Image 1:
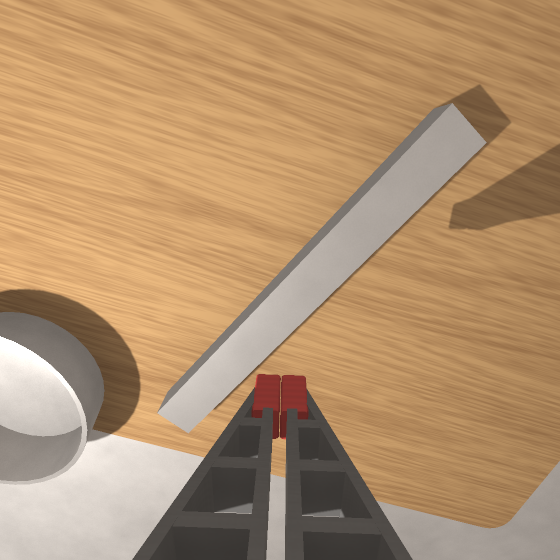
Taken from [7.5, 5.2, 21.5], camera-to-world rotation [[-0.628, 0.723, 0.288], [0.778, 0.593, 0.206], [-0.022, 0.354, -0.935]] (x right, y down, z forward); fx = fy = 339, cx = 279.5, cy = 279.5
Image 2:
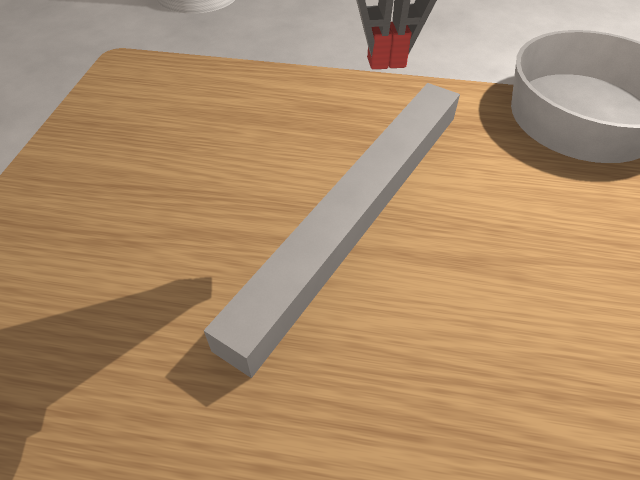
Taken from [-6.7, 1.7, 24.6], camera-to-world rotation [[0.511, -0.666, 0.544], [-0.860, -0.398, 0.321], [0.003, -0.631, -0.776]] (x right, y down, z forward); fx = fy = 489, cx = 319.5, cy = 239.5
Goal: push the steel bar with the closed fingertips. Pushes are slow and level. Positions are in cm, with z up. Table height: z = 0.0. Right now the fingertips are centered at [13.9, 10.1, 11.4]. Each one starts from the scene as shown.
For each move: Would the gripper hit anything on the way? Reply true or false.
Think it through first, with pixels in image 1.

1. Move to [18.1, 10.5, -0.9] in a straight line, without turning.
Path of the gripper's tip: [280, 388] to [253, 318]
Height above the table: 11.4 cm to -0.9 cm
After 9.7 cm, a finger hits the steel bar at [254, 336].
Answer: true

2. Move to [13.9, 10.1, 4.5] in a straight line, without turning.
Path of the gripper's tip: [280, 388] to [283, 306]
Height above the table: 11.4 cm to 4.5 cm
Nothing is in the way.
Answer: false
